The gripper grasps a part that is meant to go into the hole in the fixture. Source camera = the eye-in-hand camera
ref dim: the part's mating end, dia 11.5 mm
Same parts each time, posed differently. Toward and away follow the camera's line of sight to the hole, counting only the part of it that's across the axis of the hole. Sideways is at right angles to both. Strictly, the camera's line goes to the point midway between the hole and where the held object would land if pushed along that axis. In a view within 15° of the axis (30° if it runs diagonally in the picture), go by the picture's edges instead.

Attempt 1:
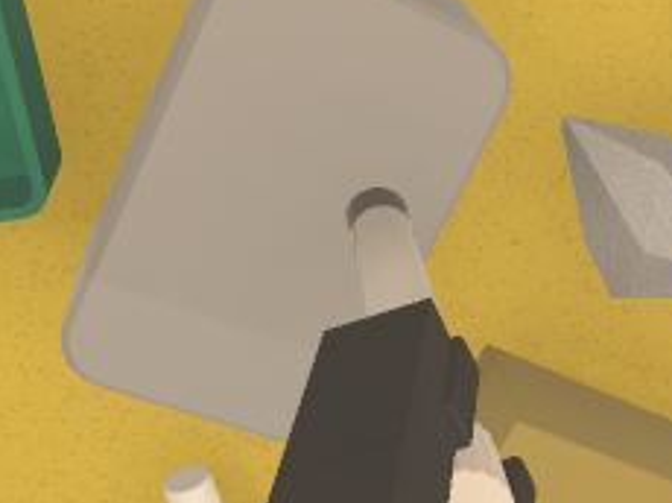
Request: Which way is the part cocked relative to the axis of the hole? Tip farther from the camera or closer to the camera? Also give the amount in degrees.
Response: 0 degrees
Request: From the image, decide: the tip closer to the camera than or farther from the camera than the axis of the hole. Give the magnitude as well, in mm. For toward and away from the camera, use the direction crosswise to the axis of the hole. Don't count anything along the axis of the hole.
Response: 0 mm
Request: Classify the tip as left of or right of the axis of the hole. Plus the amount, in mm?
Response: 0 mm
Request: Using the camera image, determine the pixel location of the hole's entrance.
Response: [377, 216]
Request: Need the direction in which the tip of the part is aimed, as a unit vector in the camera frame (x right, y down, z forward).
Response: [-0.25, -0.39, 0.89]
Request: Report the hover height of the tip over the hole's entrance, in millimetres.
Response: 8

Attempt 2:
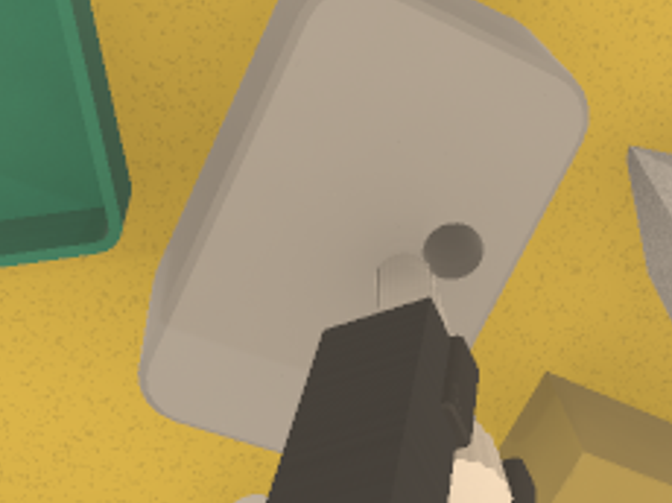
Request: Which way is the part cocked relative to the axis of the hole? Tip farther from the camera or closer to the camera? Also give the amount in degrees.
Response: 7 degrees farther
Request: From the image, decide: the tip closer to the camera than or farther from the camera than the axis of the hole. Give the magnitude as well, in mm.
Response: 1 mm farther
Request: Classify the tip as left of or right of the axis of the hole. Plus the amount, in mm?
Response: 11 mm left
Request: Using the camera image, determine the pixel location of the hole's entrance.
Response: [453, 251]
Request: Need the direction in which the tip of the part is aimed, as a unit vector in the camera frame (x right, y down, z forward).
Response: [-0.21, -0.28, 0.94]
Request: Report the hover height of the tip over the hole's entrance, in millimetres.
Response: 2

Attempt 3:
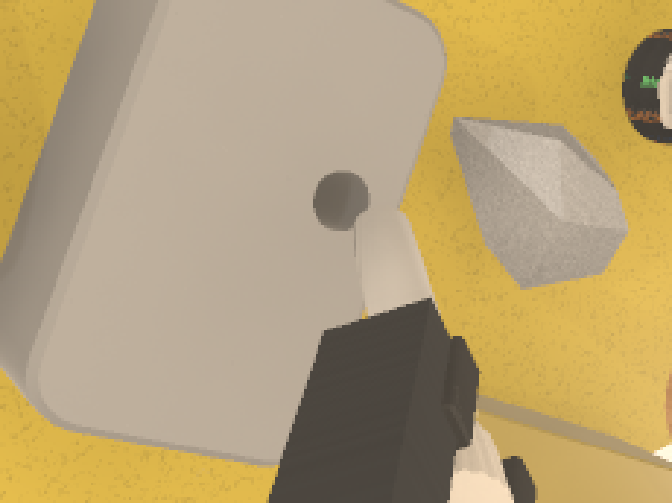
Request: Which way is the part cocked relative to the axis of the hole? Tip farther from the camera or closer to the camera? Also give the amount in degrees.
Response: 16 degrees farther
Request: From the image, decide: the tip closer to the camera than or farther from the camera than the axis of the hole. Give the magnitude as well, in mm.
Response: 4 mm farther
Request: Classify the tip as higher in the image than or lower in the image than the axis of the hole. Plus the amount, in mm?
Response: 3 mm lower
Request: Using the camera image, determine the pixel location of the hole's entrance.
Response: [341, 201]
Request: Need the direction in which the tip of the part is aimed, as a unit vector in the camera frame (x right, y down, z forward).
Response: [-0.25, -0.39, 0.89]
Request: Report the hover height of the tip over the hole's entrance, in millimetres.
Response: 13

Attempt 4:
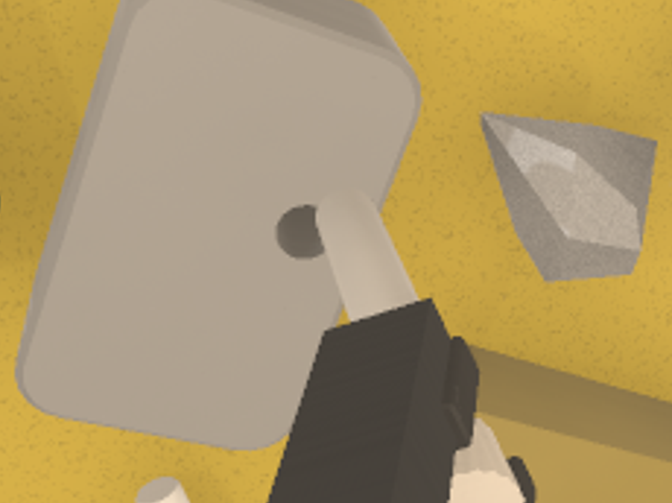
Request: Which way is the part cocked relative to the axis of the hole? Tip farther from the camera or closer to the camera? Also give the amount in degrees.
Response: 2 degrees closer
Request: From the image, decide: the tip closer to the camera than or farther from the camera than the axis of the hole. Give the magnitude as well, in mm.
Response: 11 mm closer
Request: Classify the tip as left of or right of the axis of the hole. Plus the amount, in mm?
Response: 8 mm right
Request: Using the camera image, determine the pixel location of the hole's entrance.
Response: [305, 232]
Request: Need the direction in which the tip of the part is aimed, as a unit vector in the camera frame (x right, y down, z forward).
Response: [-0.33, -0.43, 0.84]
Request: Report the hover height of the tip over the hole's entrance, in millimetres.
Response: 21

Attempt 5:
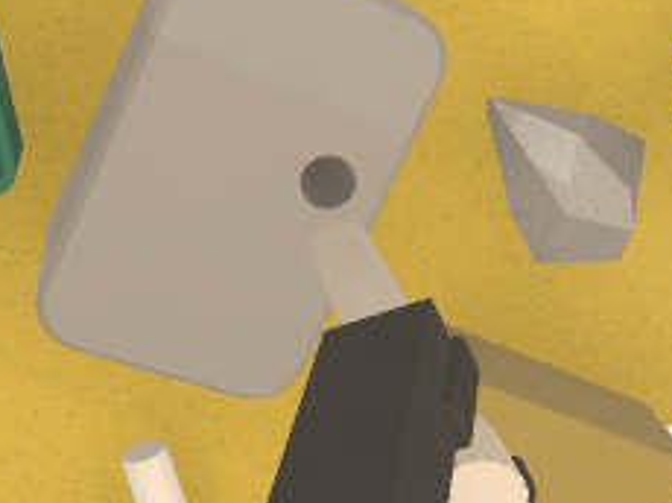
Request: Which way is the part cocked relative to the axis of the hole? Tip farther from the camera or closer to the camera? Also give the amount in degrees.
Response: 0 degrees
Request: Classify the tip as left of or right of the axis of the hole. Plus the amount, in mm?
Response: 4 mm left
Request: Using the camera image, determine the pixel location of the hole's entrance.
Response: [328, 182]
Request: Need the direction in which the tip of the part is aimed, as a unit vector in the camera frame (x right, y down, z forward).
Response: [-0.35, -0.35, 0.87]
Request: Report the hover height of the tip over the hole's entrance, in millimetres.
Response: 37

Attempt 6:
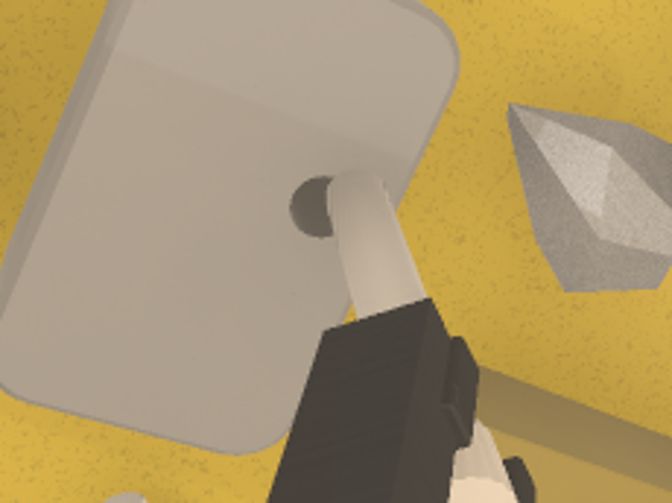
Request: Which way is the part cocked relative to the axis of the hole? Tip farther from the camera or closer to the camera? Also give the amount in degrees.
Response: 6 degrees closer
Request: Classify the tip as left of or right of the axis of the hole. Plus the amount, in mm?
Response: 6 mm right
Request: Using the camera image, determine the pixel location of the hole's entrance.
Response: [323, 207]
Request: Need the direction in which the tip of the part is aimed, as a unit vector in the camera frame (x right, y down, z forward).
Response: [-0.30, -0.47, 0.83]
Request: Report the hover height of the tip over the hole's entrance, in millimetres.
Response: 1

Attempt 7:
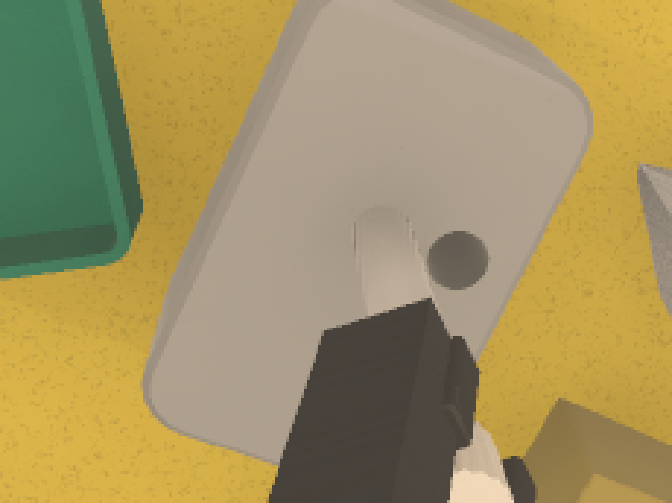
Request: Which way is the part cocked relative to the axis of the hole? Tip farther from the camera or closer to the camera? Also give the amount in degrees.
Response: 4 degrees closer
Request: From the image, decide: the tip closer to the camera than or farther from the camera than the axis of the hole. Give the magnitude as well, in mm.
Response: 10 mm closer
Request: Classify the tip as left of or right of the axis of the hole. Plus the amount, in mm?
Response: 13 mm left
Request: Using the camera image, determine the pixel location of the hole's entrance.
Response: [458, 260]
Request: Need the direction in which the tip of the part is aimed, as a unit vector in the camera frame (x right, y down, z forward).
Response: [-0.25, -0.39, 0.89]
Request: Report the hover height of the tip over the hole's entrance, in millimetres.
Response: 1

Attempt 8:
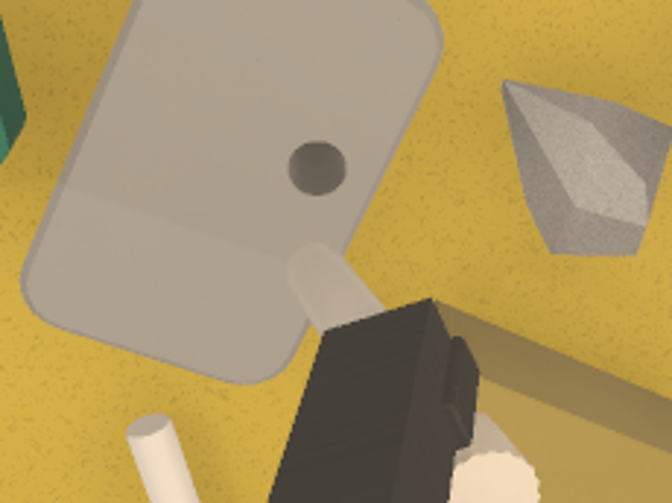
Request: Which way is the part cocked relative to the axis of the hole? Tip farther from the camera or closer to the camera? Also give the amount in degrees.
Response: 4 degrees farther
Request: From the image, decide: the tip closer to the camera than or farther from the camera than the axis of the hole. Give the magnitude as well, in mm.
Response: 9 mm farther
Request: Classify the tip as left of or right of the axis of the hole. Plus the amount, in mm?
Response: 3 mm left
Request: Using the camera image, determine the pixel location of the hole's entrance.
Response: [317, 168]
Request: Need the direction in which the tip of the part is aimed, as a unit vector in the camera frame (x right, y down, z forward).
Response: [-0.42, -0.29, 0.86]
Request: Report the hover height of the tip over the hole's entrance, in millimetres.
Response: 31
